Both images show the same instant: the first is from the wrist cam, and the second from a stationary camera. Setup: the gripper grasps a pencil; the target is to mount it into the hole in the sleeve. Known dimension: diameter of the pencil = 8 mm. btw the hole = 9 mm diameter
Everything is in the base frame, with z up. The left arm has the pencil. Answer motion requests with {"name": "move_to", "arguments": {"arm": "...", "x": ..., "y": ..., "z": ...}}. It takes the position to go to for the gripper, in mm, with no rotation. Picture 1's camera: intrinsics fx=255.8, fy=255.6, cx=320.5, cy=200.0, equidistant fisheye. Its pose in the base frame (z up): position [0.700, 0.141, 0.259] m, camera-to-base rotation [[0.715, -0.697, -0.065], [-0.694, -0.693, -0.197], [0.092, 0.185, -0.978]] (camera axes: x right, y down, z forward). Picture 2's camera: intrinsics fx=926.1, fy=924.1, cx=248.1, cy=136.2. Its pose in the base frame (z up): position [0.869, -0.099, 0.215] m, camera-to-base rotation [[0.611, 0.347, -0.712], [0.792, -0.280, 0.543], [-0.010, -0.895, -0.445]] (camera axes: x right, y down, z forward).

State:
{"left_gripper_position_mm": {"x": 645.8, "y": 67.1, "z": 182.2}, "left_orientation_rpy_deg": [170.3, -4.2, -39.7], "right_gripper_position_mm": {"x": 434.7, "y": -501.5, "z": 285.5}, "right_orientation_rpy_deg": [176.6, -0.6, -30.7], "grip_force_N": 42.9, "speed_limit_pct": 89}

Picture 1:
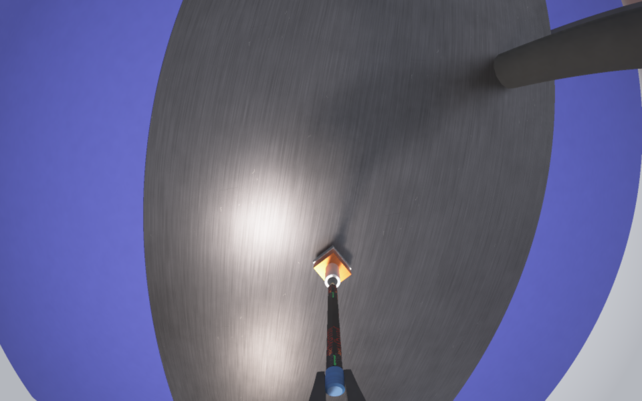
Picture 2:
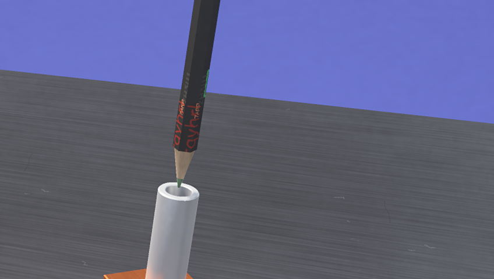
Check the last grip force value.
42.9 N
